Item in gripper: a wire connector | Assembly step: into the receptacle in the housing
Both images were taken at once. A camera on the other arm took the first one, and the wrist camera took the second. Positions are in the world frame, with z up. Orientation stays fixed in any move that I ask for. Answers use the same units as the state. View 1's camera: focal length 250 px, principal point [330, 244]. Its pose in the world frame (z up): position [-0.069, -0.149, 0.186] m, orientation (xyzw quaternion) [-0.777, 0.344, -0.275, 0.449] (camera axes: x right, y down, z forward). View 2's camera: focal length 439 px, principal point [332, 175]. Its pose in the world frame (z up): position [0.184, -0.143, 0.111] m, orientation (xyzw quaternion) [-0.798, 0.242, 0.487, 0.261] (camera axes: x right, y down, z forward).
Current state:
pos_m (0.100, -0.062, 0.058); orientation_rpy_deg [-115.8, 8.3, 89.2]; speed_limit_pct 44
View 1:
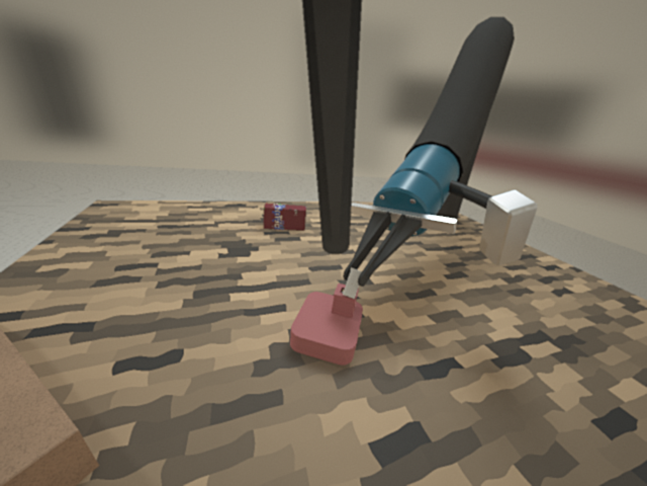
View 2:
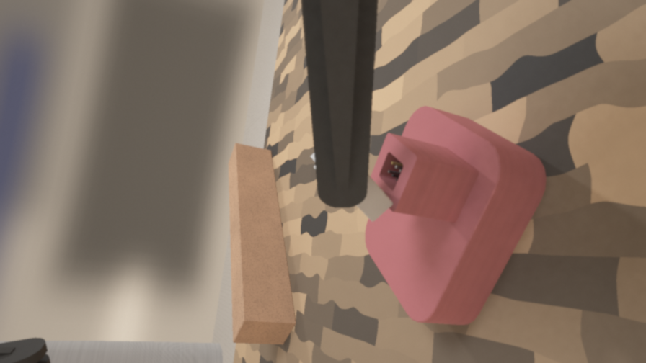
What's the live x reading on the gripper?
0.100

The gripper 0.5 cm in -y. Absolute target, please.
(0.100, -0.067, 0.058)
